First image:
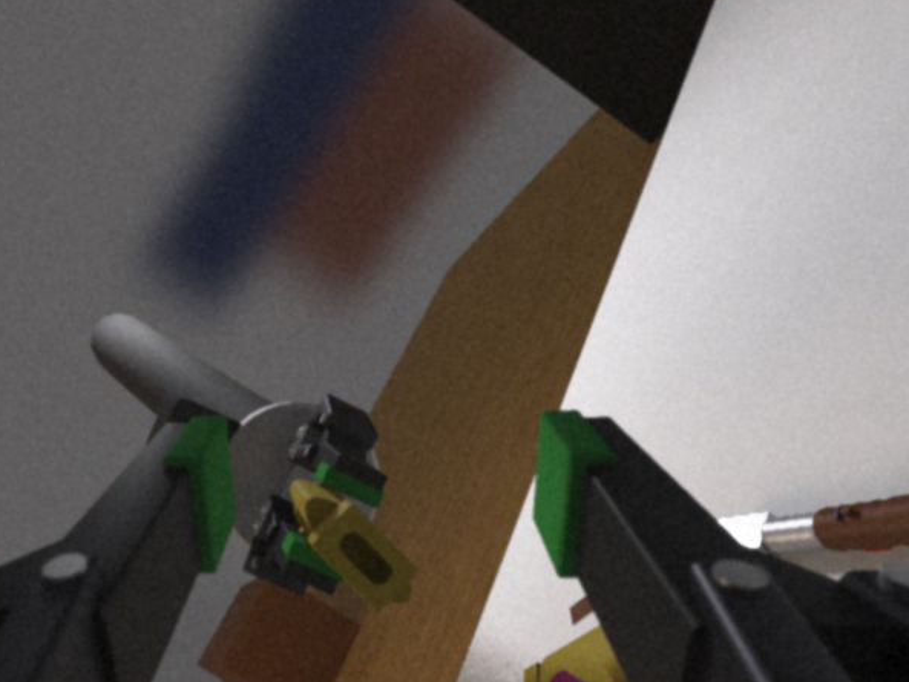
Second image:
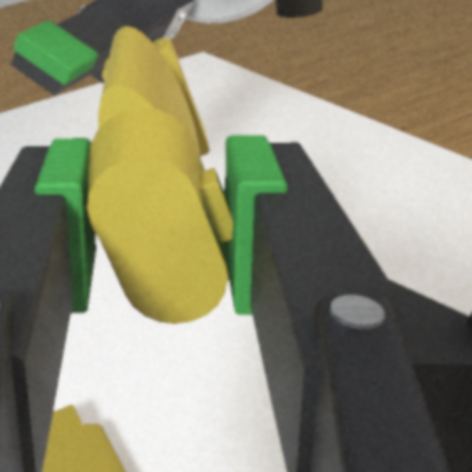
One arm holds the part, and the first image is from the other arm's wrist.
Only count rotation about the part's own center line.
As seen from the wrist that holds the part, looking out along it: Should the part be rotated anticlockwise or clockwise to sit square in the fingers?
Clockwise

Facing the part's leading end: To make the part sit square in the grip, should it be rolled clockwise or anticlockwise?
Anticlockwise

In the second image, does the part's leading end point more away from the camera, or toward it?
Away

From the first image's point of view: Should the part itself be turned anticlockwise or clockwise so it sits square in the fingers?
Anticlockwise

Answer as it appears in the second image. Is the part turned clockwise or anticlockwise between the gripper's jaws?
Anticlockwise
